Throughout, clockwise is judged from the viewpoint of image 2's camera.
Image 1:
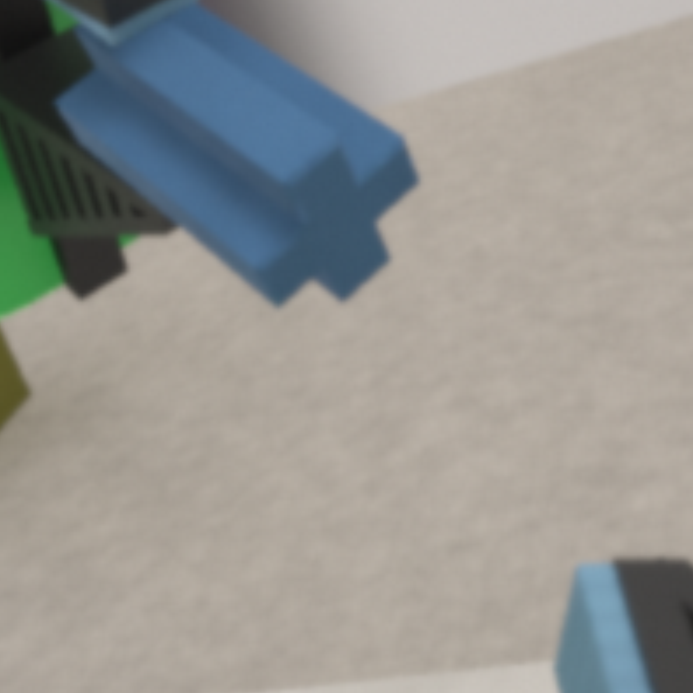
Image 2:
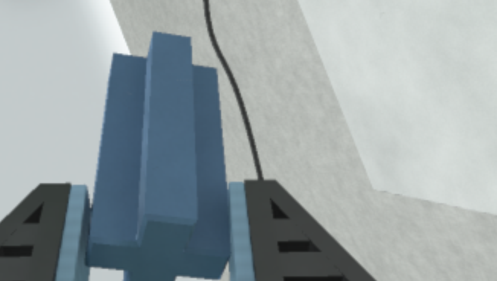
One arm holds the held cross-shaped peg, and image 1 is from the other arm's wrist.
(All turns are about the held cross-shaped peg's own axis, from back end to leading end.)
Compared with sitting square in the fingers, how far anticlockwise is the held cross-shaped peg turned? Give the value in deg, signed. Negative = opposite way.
-13
